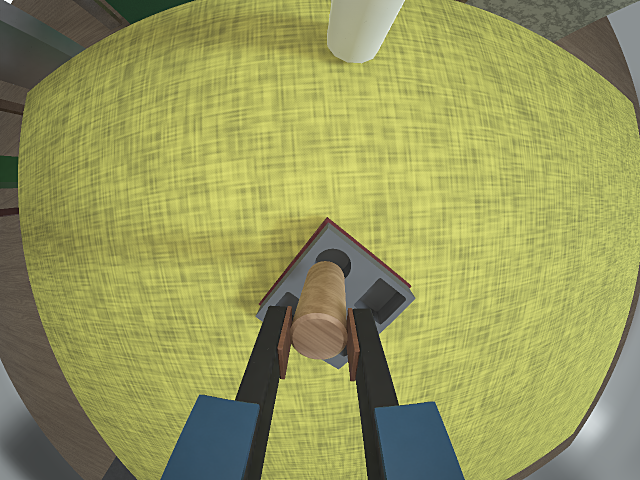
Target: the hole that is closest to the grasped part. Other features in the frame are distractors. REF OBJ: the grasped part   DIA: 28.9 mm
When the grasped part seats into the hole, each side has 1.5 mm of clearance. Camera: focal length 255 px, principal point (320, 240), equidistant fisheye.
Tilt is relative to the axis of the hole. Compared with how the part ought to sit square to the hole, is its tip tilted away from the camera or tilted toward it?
Away from the camera

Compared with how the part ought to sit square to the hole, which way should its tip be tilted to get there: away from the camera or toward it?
Toward it

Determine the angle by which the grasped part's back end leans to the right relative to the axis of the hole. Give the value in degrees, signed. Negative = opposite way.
-2

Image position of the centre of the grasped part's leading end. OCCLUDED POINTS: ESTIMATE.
(325, 278)

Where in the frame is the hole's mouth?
(332, 266)

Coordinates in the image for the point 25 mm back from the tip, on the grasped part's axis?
(323, 291)

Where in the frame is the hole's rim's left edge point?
(314, 266)

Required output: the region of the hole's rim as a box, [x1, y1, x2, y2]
[314, 248, 351, 283]

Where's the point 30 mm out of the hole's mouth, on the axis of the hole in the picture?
(333, 280)

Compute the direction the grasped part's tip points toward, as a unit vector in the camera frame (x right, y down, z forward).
[0.07, -0.23, 0.97]

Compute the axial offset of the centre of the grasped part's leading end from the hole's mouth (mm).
23.5

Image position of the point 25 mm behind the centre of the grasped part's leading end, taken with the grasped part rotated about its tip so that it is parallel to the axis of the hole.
(324, 292)

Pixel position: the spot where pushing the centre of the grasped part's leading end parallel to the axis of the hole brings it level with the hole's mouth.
(326, 267)

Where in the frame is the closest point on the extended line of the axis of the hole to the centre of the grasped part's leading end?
(333, 277)
